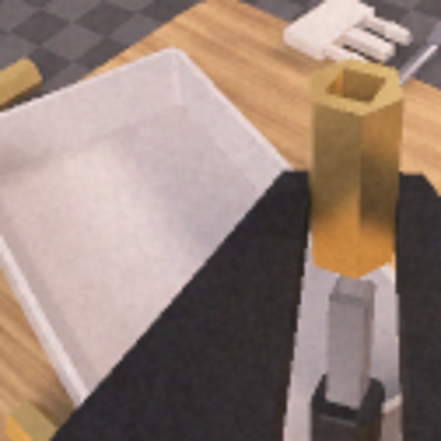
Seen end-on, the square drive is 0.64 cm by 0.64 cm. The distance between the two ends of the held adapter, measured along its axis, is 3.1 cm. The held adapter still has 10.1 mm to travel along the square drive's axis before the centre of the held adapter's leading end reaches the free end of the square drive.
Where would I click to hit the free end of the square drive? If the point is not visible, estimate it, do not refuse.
(352, 286)
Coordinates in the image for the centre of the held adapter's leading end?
(350, 249)
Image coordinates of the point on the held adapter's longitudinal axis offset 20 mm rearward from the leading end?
(354, 147)
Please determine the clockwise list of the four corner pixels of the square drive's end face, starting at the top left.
(342, 272), (372, 279), (363, 300), (332, 293)
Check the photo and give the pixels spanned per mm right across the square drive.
6.2
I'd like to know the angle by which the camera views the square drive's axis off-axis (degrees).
44
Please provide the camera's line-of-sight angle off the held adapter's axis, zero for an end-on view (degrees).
46
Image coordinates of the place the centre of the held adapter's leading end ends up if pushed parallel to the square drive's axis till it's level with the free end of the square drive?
(349, 293)
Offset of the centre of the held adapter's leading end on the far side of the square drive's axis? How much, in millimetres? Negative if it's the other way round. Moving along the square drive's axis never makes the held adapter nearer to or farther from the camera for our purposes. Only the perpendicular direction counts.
-1.7
